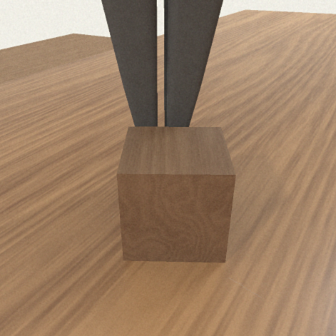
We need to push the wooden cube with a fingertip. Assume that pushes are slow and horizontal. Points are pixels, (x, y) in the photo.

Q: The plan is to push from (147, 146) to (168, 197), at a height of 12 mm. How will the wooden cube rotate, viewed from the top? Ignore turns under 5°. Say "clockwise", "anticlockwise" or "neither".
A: neither
